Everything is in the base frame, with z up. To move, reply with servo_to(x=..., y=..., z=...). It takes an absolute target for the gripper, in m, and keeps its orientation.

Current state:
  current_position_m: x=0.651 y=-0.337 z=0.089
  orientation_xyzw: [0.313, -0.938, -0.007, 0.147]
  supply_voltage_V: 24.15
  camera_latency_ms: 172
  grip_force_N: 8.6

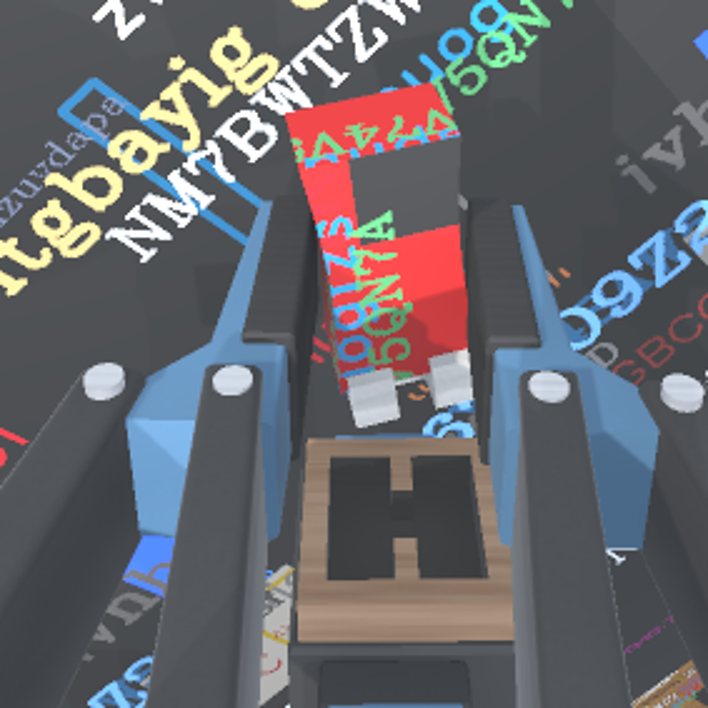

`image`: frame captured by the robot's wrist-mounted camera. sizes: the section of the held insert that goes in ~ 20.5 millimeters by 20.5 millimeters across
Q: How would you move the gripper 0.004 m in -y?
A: servo_to(x=0.651, y=-0.341, z=0.089)
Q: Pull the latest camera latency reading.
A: 172 ms
